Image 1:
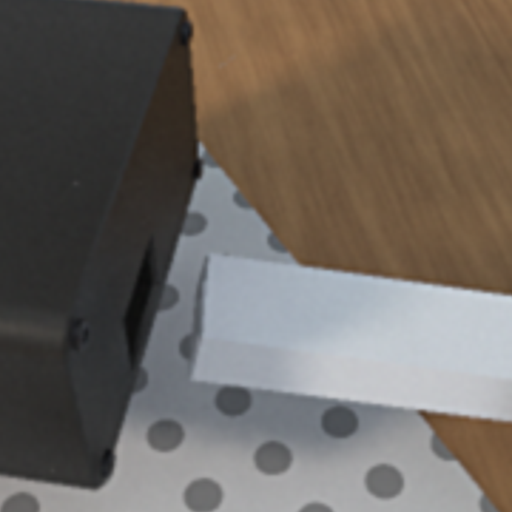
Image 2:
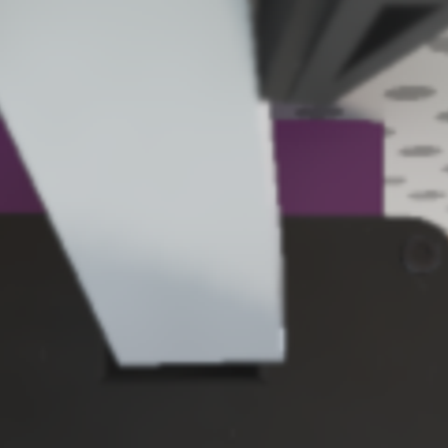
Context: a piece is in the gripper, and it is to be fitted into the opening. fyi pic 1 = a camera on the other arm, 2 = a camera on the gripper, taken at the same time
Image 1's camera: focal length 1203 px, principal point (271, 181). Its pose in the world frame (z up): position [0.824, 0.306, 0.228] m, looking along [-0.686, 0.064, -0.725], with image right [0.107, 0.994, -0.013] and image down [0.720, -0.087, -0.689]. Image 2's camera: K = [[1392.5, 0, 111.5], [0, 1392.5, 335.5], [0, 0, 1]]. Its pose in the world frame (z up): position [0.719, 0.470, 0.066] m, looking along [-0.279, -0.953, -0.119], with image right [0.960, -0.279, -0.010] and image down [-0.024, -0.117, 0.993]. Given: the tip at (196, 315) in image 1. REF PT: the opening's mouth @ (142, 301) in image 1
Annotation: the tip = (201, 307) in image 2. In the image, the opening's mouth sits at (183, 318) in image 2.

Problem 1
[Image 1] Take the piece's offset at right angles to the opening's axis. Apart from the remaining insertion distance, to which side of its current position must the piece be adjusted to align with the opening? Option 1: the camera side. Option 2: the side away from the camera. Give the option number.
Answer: 2

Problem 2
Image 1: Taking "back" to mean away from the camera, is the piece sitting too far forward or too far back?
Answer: too far forward

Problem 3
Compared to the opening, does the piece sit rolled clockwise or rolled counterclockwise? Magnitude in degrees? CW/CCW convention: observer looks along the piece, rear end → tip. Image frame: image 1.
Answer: 1° counterclockwise

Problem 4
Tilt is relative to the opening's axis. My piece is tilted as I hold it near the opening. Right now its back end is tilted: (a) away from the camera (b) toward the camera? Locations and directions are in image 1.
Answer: a

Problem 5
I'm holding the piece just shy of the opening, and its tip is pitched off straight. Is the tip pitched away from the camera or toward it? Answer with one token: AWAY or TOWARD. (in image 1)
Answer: TOWARD

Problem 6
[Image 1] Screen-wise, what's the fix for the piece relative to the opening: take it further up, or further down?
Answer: Take it further up on the screen.

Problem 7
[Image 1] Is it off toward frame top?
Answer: No
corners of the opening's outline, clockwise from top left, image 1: (151, 237), (157, 285), (132, 366), (124, 319)
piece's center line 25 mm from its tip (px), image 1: (322, 332)
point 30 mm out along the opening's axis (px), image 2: (197, 282)
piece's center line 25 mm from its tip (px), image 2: (181, 227)
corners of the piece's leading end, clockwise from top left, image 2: (128, 260), (275, 254), (277, 355), (126, 360)
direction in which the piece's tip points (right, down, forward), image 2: [0.15, 0.32, 0.94]
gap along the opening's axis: 11.3 mm
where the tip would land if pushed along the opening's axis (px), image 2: (195, 319)
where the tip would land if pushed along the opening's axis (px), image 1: (139, 307)
